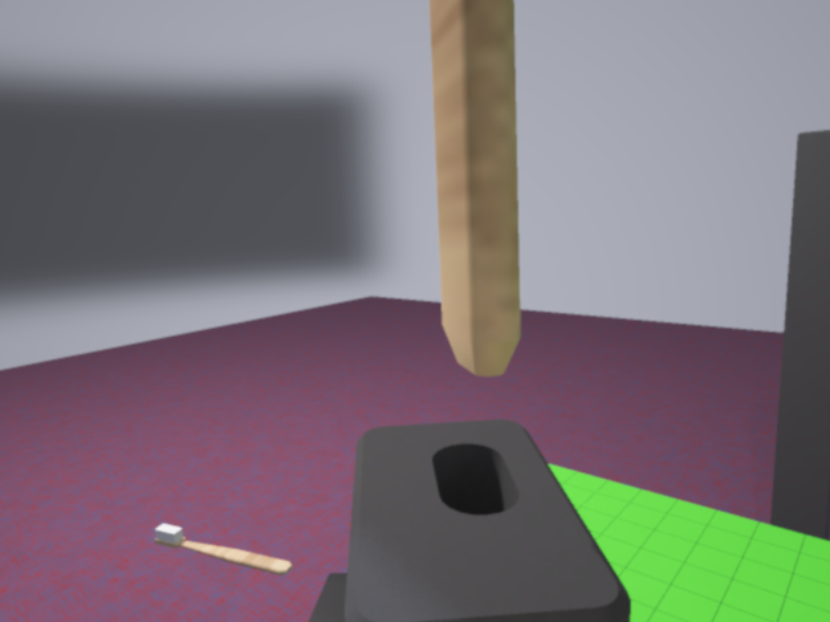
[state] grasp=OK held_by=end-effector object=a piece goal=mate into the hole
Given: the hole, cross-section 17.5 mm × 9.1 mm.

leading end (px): (479, 366)
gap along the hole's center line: 16 mm
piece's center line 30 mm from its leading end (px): (470, 69)
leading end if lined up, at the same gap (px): (470, 351)
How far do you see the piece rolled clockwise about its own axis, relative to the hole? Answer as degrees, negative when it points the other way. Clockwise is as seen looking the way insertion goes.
-10
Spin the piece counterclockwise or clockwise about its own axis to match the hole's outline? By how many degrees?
clockwise, 10°
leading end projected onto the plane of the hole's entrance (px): (482, 501)
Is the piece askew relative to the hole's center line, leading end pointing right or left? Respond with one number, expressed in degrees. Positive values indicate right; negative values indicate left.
+1
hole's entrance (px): (472, 475)
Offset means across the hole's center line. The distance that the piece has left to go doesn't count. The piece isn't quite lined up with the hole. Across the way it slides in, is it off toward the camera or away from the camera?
toward
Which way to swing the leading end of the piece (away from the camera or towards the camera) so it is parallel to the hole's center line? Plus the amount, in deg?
away, 4°
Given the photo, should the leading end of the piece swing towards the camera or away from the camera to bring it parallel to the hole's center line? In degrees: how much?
away, 4°
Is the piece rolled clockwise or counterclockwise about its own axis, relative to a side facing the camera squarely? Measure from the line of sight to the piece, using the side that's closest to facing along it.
counterclockwise
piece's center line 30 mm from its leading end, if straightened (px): (475, 64)
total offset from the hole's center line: 6 mm
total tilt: 4°
